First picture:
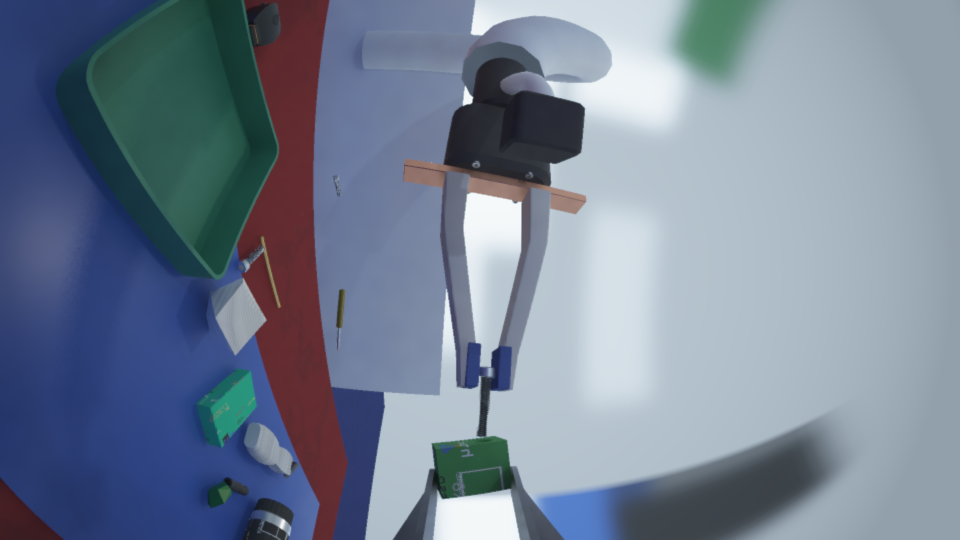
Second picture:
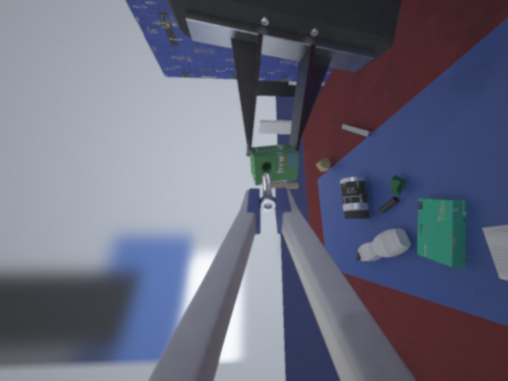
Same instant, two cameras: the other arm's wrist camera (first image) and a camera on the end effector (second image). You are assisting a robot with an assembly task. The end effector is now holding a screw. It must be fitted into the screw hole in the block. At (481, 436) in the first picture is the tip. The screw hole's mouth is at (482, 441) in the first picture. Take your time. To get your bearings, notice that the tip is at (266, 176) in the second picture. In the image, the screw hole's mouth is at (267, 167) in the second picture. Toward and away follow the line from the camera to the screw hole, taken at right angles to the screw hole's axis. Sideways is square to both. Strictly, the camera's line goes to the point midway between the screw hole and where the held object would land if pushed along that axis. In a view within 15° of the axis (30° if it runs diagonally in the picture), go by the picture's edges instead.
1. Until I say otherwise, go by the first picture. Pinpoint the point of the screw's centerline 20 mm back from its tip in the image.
(484, 397)
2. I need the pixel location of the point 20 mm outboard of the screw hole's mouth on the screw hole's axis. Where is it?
(477, 400)
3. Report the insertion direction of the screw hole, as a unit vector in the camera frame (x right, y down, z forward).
[0.11, 0.93, -0.35]
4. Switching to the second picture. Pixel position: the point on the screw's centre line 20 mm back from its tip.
(267, 191)
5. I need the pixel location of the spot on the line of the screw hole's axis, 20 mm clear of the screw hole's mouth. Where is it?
(274, 180)
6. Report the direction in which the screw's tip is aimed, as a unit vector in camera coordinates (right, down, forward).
[0.03, -0.54, 0.84]
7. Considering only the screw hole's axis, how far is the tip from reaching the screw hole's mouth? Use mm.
1.3 mm
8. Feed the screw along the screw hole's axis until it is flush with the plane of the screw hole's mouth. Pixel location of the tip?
(266, 175)
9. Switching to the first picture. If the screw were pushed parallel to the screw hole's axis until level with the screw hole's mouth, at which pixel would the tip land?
(482, 439)
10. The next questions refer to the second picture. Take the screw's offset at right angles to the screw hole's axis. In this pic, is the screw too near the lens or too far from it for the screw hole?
Too far
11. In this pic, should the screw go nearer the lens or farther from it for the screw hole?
Nearer
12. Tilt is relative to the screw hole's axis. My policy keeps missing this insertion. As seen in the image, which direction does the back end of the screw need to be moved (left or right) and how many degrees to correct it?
Right, 11 degrees
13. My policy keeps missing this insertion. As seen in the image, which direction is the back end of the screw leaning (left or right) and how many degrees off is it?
Left, 11 degrees
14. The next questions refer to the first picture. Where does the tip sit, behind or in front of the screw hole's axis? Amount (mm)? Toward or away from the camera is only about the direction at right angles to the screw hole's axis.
6.6 mm behind
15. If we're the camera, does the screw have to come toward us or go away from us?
toward us
